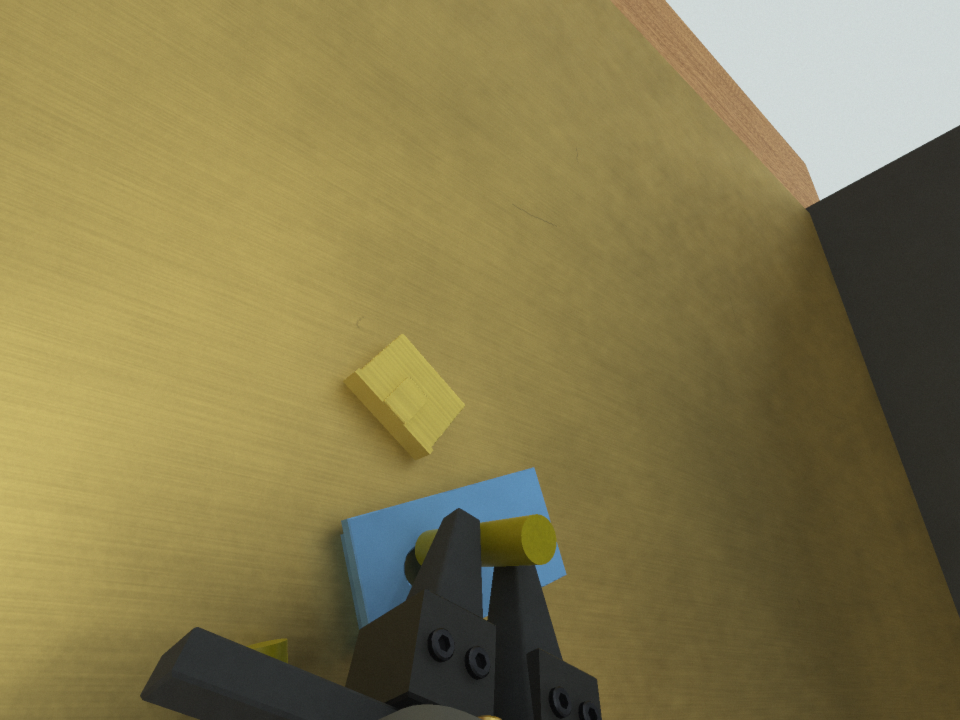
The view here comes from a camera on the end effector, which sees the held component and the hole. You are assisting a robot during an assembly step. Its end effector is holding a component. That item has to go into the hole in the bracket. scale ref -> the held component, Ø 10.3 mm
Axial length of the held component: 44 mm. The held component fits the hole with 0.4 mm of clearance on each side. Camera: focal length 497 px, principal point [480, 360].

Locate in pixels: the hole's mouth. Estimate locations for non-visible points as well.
[422, 567]
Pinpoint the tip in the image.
[430, 549]
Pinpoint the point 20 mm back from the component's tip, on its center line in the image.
[472, 545]
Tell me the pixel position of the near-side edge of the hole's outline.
[405, 570]
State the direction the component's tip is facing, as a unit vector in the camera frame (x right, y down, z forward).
[-0.60, 0.33, 0.73]
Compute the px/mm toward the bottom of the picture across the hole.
3.9
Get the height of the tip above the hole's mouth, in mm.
1.5
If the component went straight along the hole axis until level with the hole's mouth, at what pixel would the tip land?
[427, 549]
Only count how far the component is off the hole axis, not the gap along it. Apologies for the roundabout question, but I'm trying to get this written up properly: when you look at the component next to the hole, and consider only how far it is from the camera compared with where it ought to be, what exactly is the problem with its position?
It's too far from the camera
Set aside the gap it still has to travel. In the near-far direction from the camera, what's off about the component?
It's too far from the camera.
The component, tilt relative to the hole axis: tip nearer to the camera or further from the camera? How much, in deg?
1° further
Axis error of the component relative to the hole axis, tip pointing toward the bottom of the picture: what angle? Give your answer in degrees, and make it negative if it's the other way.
-2
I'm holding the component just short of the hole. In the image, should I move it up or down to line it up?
down
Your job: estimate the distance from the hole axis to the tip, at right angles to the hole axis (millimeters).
4.8
